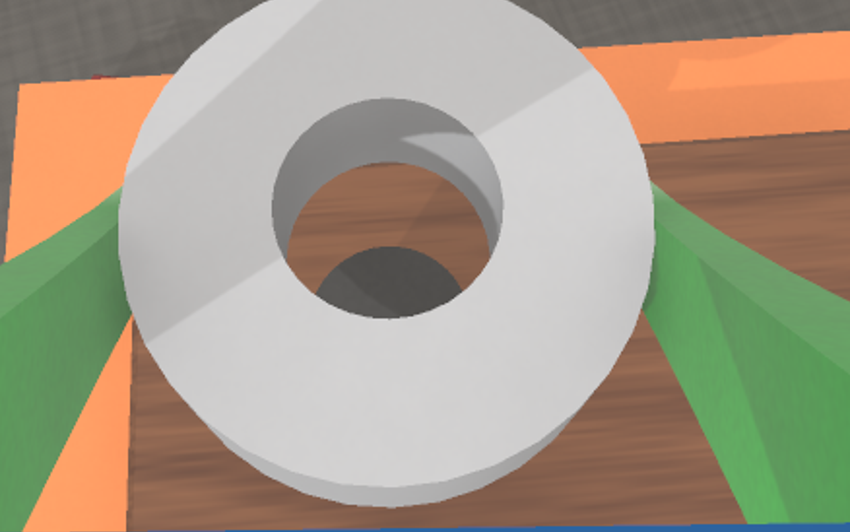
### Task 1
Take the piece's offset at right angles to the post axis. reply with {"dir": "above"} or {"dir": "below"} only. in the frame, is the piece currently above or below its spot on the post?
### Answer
{"dir": "above"}
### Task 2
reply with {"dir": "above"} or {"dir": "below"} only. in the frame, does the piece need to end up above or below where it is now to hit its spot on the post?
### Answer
{"dir": "below"}
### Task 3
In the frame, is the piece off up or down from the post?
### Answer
up
